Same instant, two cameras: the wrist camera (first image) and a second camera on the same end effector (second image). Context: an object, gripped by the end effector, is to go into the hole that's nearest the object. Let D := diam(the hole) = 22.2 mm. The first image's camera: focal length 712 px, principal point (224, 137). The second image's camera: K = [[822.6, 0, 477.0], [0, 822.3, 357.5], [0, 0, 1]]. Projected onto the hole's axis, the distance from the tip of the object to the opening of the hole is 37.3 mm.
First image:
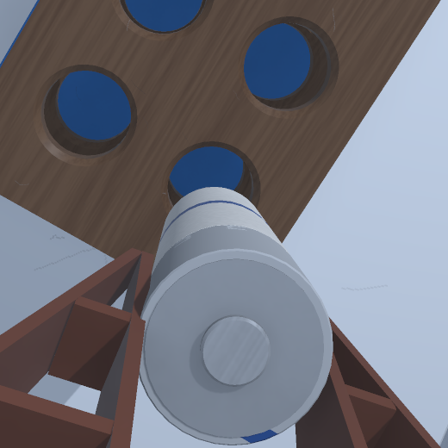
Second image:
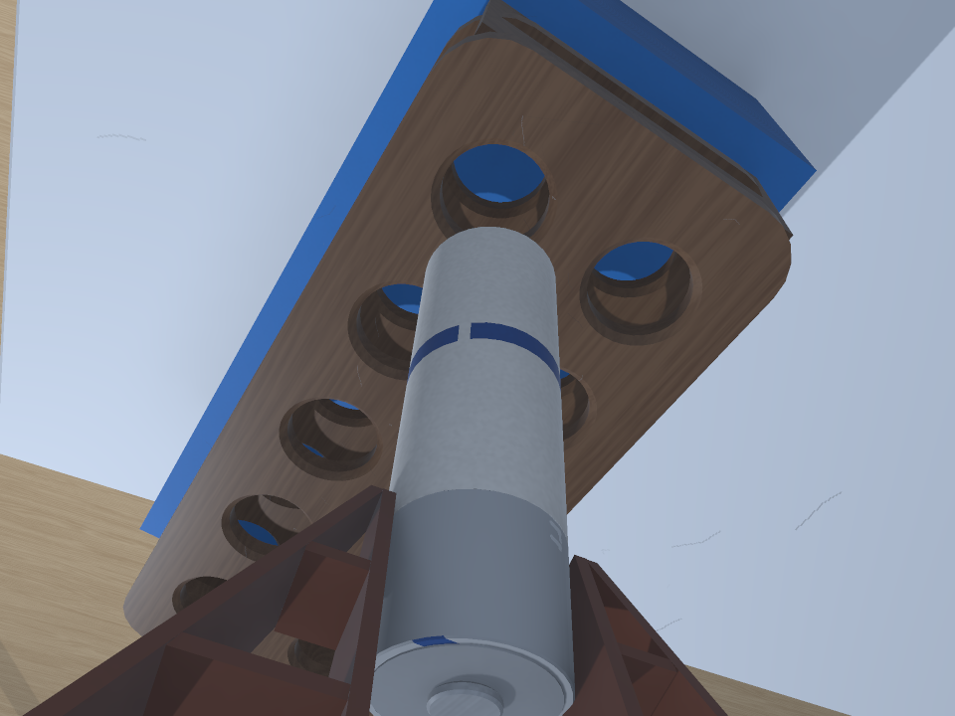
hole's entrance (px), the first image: (211, 190)
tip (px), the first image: (213, 238)
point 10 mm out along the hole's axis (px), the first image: (213, 200)
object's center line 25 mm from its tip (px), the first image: (218, 262)
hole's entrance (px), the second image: (493, 201)
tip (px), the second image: (490, 281)
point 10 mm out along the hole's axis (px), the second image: (490, 220)
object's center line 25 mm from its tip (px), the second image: (484, 385)
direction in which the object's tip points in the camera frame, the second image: [0.05, -0.64, 0.76]
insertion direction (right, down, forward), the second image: [0.07, -0.52, 0.85]
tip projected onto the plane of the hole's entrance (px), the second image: (501, 199)
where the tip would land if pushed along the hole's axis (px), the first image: (205, 192)
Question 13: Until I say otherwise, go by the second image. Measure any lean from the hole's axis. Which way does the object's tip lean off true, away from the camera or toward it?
Toward
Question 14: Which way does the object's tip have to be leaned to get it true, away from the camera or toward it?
Away
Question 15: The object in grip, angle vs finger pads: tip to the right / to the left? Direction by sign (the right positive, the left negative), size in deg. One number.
-5
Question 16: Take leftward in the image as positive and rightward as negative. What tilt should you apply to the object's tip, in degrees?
-3°
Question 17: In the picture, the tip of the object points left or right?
left
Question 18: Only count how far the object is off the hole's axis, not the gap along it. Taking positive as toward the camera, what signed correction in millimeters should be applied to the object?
-1 mm
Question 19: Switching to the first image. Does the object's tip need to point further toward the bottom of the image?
No
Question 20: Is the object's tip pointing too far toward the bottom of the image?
Yes
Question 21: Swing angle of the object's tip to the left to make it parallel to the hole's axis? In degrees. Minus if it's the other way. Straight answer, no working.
+2
